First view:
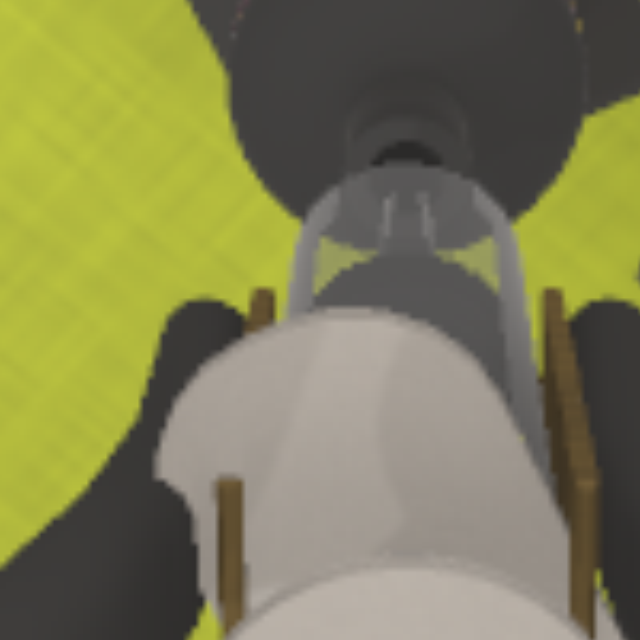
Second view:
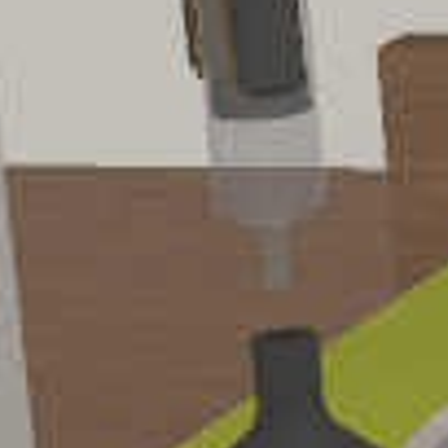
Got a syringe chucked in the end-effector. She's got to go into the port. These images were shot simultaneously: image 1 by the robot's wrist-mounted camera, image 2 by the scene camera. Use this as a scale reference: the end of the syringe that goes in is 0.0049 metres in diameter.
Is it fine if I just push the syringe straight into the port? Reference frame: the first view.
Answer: Yes. It's lined up and straight, so slide it straight in.
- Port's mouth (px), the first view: [407, 177]
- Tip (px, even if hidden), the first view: [406, 208]
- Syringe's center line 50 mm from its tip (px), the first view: [407, 474]
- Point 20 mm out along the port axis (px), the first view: [406, 258]
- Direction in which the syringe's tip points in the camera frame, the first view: [0.00, -0.32, 0.95]
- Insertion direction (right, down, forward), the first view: [0.00, -0.32, 0.95]
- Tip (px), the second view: [278, 288]
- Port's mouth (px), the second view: [284, 336]
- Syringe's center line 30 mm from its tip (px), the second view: [263, 121]
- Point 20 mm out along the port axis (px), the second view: [274, 226]
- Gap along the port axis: 8.7 mm
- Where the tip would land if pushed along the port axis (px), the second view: [282, 336]
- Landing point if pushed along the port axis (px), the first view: [406, 175]
